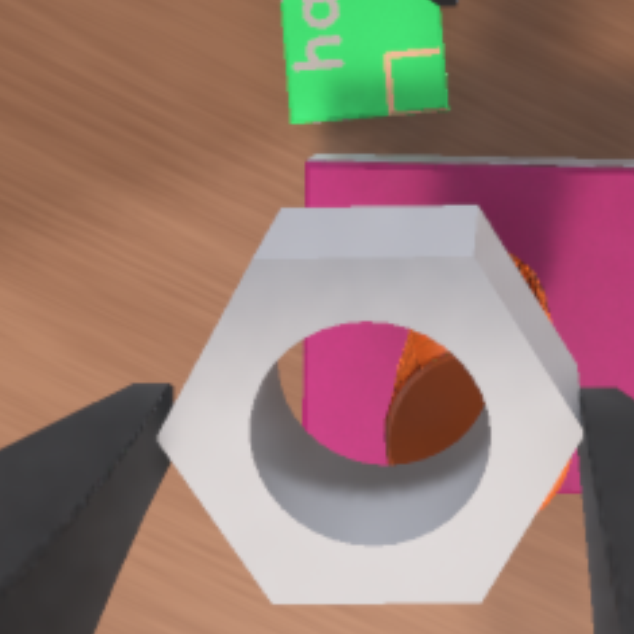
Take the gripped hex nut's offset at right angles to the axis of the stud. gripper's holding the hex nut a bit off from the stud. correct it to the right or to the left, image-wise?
to the right
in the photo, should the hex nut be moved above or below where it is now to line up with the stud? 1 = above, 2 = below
2
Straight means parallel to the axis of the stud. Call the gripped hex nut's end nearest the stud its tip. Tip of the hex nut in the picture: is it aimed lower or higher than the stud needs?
higher
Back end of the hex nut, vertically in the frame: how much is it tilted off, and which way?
8.5°, down
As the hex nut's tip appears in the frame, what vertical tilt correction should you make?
Tip tilted down
